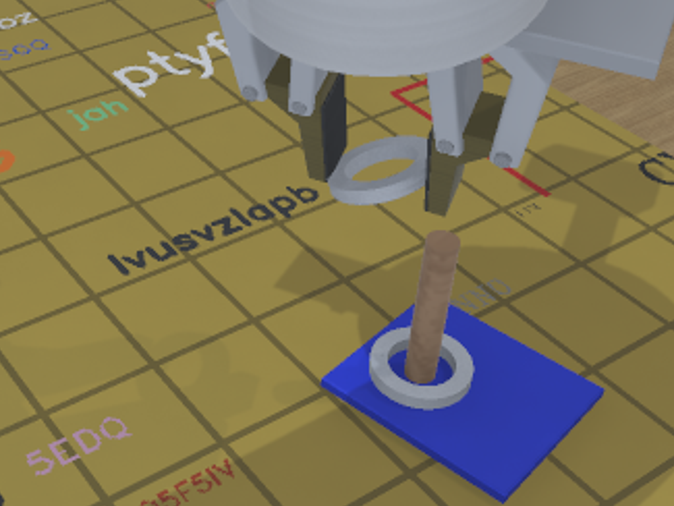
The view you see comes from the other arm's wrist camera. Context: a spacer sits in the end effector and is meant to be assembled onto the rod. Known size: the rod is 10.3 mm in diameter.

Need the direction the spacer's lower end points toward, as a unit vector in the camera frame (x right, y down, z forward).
[0.31, 0.85, 0.42]

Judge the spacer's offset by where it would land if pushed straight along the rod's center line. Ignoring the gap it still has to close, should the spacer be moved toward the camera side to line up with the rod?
Yes

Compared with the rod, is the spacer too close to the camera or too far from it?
Too far

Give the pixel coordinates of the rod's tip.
(443, 240)

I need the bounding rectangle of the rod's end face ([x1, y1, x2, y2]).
[425, 230, 460, 251]

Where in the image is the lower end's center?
(384, 176)

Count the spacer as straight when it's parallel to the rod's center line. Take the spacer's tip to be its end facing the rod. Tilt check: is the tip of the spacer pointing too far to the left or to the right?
right

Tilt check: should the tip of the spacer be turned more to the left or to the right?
left

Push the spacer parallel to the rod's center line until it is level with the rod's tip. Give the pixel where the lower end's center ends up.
(379, 218)

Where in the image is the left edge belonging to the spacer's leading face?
(331, 186)

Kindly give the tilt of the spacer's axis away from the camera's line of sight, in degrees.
64 degrees

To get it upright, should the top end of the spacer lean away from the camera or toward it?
toward

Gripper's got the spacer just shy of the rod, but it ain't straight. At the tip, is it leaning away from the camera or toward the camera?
Toward
